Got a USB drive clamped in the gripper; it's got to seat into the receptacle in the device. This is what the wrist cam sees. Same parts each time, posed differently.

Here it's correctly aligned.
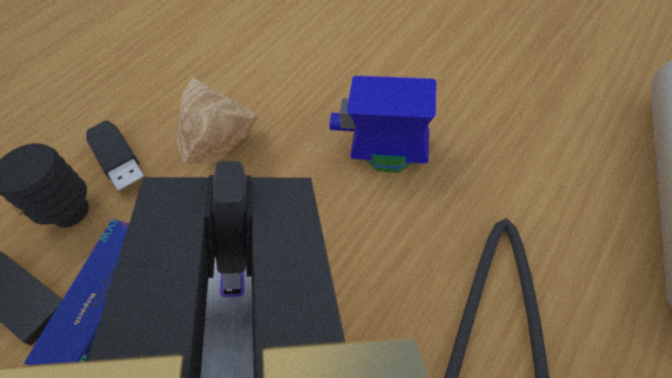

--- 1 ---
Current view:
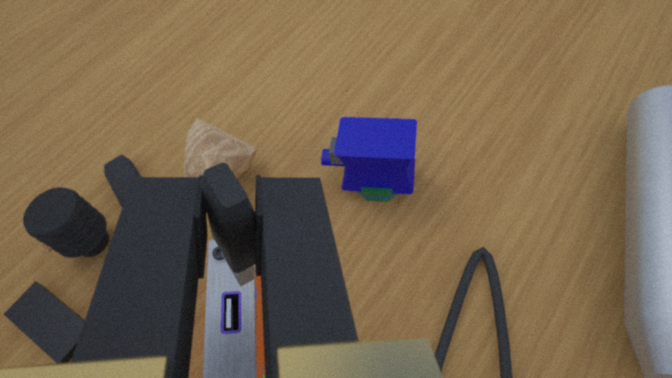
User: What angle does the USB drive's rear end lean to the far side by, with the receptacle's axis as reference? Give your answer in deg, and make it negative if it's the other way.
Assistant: 0
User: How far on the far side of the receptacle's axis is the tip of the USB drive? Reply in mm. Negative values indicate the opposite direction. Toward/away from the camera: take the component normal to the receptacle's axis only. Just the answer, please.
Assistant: 2.9
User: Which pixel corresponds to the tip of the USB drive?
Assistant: (237, 266)
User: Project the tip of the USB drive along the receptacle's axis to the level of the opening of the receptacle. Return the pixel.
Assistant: (243, 300)
